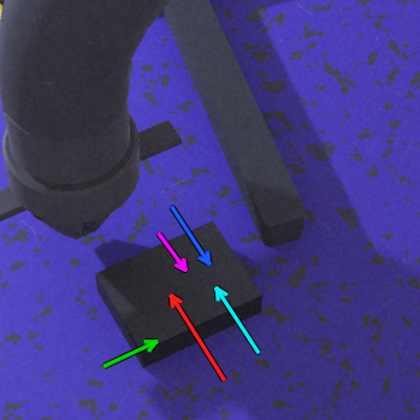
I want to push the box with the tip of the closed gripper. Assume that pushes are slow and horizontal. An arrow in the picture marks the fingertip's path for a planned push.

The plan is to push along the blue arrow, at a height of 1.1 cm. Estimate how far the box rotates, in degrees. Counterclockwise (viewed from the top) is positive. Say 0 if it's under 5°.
-24
